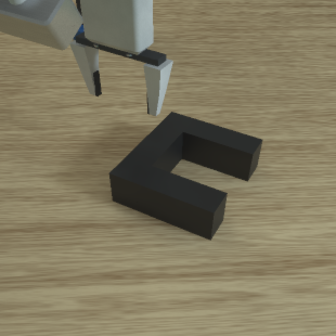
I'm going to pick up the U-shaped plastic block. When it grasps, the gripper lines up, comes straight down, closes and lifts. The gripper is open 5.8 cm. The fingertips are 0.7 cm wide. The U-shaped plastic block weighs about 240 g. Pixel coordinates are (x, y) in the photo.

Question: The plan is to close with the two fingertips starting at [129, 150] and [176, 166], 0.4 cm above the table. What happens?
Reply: It's held firmly, and lifts cleanly.
